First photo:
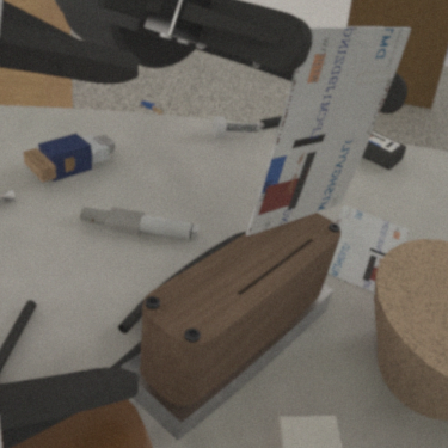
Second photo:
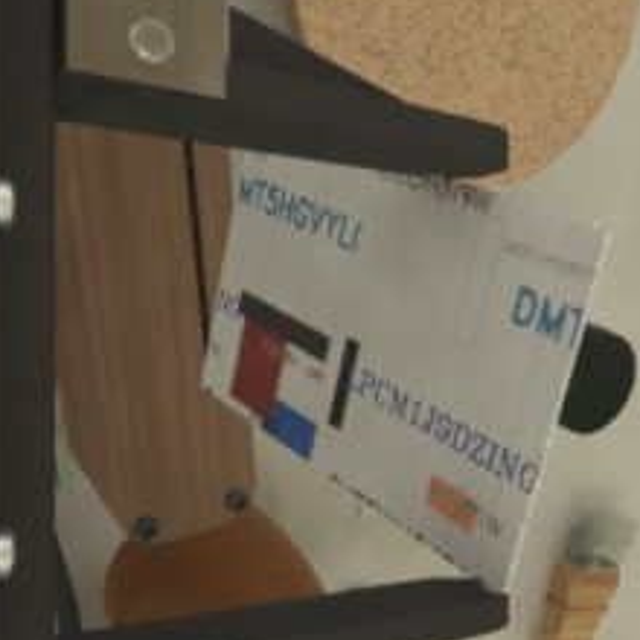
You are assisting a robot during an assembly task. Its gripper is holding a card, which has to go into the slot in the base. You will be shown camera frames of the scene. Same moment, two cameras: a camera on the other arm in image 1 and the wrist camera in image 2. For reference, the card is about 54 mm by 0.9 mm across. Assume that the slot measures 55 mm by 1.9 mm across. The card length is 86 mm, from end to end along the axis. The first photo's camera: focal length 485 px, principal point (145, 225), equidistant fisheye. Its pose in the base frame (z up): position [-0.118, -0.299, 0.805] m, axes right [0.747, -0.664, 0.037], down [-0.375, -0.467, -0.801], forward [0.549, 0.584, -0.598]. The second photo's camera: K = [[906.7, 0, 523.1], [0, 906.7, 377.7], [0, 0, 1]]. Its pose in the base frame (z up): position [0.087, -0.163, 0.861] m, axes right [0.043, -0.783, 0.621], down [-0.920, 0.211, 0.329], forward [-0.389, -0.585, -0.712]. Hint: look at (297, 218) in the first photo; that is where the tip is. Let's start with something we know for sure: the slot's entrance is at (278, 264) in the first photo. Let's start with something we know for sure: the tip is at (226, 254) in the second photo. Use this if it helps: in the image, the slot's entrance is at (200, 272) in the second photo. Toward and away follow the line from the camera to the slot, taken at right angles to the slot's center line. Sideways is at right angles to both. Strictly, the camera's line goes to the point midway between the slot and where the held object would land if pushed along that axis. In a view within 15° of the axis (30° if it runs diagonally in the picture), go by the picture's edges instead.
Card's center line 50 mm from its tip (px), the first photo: (335, 118)
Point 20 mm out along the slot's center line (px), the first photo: (288, 227)
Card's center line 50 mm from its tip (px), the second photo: (388, 338)
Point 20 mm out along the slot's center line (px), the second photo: (237, 297)
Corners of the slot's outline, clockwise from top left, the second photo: (182, 143), (191, 142), (215, 387), (207, 389)
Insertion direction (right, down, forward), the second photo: [-0.62, -0.33, 0.71]
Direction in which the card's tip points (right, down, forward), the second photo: [-0.72, -0.35, 0.60]
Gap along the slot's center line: 19.7 mm
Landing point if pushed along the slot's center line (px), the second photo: (189, 232)
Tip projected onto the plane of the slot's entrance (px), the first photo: (287, 254)
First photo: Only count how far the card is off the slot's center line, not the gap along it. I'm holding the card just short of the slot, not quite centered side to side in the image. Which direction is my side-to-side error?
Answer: Rightward.
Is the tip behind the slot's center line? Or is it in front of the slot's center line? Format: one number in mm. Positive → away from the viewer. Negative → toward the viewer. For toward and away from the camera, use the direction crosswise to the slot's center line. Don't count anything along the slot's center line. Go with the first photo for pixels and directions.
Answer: 8.4
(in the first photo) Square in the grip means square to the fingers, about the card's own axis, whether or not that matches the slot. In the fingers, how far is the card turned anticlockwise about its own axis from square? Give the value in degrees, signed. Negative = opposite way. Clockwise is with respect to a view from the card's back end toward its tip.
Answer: 1
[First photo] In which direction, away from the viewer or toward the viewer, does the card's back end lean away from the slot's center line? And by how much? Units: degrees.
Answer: Toward, 6°
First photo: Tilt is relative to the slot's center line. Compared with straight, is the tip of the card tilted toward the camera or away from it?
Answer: The tip is tilted 6° away from the camera.
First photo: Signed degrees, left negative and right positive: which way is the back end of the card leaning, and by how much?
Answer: +5°
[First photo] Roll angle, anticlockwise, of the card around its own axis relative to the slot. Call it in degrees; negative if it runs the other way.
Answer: -15
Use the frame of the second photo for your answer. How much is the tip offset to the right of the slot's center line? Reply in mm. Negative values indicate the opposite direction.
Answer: -0.9
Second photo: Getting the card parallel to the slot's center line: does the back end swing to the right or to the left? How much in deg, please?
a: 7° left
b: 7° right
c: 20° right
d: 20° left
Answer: a
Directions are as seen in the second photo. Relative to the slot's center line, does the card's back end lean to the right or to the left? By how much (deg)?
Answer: Right, 7°
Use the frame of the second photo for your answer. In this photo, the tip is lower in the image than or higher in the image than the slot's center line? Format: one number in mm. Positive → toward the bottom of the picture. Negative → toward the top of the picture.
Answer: -8.8
